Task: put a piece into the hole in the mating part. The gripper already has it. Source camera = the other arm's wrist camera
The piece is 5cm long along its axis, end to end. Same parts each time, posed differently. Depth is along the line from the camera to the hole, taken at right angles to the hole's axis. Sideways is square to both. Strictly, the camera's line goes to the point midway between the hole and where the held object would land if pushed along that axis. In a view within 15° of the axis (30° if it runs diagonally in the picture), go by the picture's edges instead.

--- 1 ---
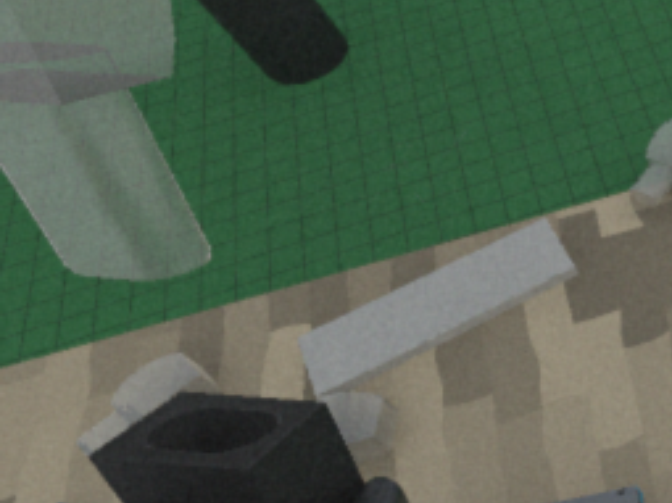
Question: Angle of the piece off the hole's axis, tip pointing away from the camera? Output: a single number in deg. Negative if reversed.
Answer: 0
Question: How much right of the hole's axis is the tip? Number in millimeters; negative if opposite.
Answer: +2.4
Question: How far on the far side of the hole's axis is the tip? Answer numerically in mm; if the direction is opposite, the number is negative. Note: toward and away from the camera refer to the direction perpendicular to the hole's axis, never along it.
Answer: +0.5
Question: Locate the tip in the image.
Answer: [142, 262]

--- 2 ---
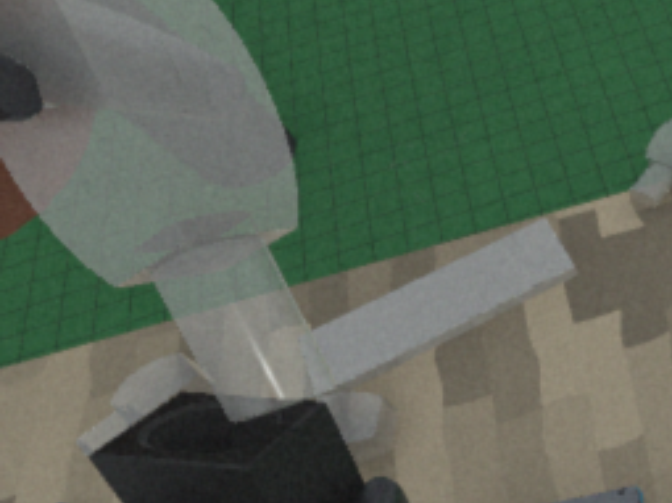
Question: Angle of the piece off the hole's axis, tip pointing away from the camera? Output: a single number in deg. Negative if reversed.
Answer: -30
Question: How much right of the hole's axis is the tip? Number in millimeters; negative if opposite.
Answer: +7.7
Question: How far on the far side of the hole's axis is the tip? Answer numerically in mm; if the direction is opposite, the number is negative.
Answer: -9.3
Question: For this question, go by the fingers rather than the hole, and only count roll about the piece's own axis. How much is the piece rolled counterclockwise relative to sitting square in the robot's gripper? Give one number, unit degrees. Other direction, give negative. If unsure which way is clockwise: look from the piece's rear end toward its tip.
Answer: +1
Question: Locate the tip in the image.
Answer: [285, 405]

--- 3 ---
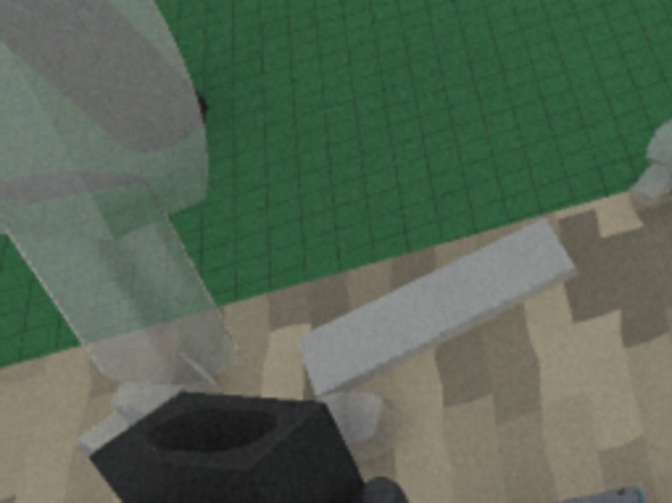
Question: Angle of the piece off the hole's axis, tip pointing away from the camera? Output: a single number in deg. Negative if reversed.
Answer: 0
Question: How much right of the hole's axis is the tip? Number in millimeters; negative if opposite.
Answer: 0.0
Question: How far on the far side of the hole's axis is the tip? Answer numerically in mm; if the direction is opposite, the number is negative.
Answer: 0.0
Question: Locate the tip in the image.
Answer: [174, 365]

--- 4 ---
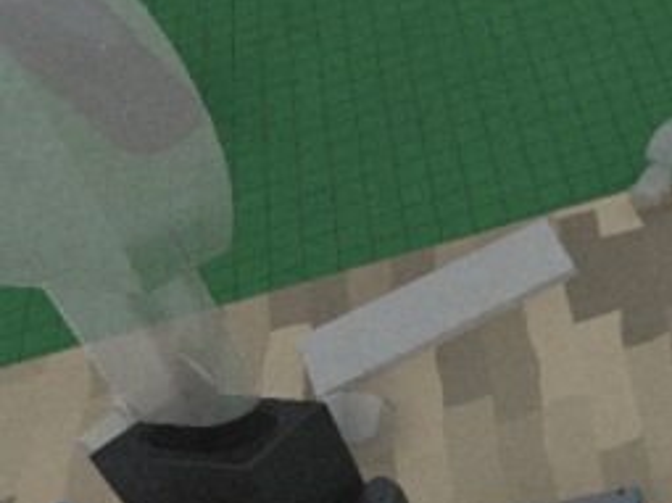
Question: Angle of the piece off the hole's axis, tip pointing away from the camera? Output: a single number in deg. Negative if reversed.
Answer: 0
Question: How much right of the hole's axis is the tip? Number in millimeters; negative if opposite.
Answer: 0.0
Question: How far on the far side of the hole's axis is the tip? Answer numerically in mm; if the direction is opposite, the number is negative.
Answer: 0.0
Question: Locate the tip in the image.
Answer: [198, 405]

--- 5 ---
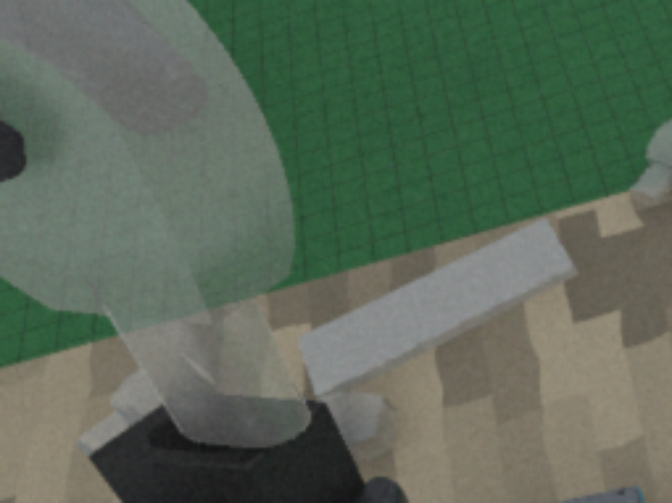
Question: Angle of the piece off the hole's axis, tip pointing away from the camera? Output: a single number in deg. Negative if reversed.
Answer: +2
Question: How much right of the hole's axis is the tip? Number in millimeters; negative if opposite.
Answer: +3.4
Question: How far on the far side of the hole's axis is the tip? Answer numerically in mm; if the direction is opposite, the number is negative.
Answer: -4.4
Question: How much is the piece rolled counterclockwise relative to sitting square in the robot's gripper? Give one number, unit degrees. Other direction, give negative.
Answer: 0
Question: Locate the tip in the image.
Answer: [249, 425]

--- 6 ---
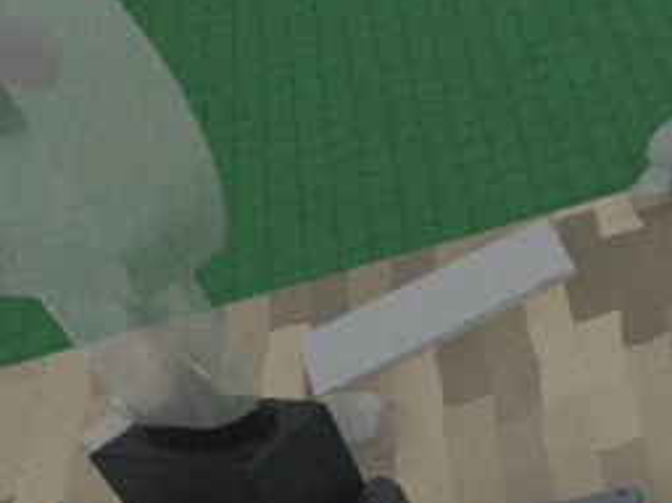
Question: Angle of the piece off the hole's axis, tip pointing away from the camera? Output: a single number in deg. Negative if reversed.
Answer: +2
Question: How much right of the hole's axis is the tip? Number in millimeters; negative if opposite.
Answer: 0.0
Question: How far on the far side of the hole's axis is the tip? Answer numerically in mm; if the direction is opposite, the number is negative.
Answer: -0.1
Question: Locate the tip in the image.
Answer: [199, 405]

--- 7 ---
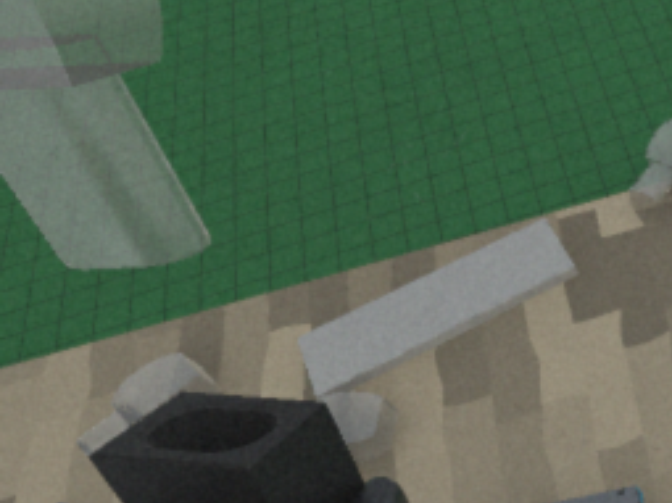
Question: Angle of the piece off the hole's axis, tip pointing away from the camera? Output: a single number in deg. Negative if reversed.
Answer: -2
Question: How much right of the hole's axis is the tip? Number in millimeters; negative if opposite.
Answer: +2.7
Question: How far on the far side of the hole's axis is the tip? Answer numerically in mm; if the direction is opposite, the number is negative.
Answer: +2.7
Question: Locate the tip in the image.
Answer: [140, 253]

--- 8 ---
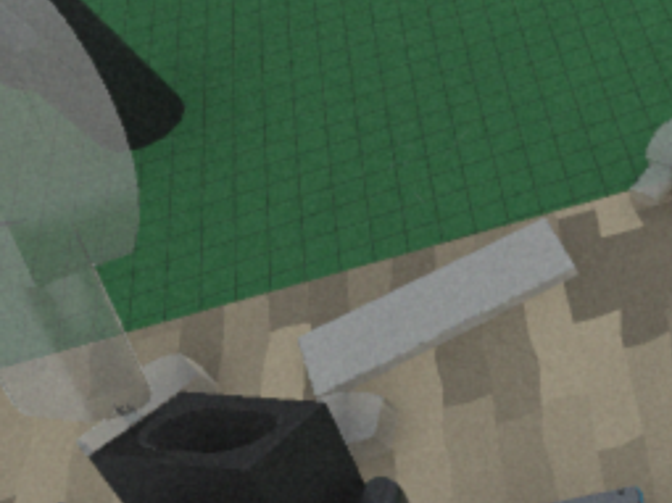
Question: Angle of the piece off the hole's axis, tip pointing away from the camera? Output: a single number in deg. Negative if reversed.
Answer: -1
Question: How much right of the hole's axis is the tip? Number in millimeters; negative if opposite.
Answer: -9.2
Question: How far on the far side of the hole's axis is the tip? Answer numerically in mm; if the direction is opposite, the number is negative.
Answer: +12.6
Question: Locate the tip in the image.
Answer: [87, 402]
